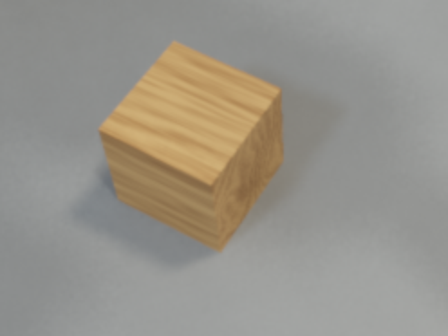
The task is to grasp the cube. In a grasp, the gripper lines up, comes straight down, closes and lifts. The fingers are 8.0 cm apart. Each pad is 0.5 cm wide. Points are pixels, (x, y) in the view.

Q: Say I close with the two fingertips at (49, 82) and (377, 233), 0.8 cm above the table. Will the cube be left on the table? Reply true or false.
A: false
